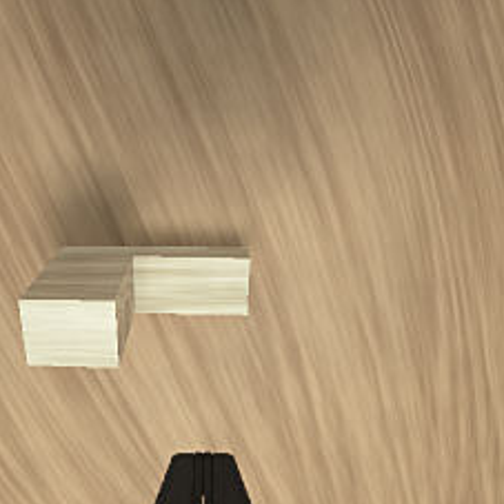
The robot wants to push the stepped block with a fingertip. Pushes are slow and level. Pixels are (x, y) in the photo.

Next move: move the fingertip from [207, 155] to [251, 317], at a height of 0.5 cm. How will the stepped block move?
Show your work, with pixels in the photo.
In the photo, it goes mostly down.
The center of mass is at [115, 293]. Projected to the push's height, it's at [122, 276].
The push's line passes right of the center of mass.
Pushing down, right of the center of mass, turns it clockwise.
Answer: It slides, and turns clockwise by about 30° (seen from above).
